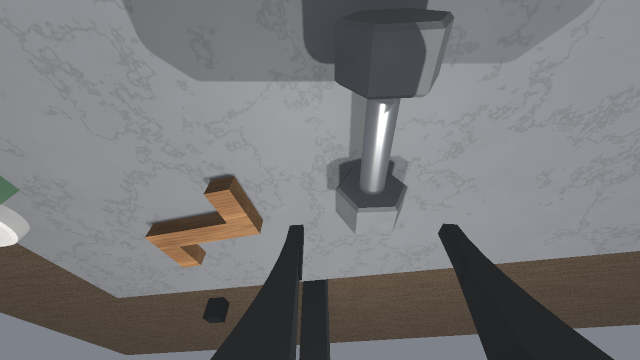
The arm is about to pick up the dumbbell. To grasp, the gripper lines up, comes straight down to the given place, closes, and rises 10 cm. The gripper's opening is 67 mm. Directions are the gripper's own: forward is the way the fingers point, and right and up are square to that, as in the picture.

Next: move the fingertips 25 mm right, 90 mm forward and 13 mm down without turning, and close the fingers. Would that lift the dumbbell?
No

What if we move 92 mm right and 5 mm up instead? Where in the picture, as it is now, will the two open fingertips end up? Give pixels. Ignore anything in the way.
(494, 222) and (633, 221)

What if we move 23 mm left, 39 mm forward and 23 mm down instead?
(273, 202) and (372, 202)
